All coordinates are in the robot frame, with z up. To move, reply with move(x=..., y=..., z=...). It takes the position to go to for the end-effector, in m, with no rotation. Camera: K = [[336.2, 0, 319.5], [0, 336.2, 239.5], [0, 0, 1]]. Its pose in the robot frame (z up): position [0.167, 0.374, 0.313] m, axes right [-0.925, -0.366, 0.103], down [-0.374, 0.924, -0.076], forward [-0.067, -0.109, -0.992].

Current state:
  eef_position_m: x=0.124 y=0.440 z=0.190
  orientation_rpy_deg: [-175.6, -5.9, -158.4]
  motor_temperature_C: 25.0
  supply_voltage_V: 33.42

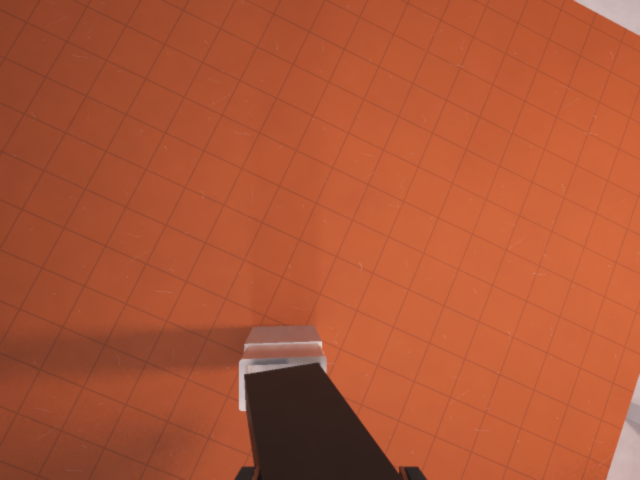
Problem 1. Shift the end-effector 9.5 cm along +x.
move(x=0.219, y=0.440, z=0.190)
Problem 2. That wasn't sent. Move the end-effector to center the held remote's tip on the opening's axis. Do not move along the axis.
move(x=0.122, y=0.443, z=0.190)
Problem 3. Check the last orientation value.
[-175.6, -5.9, -158.4]
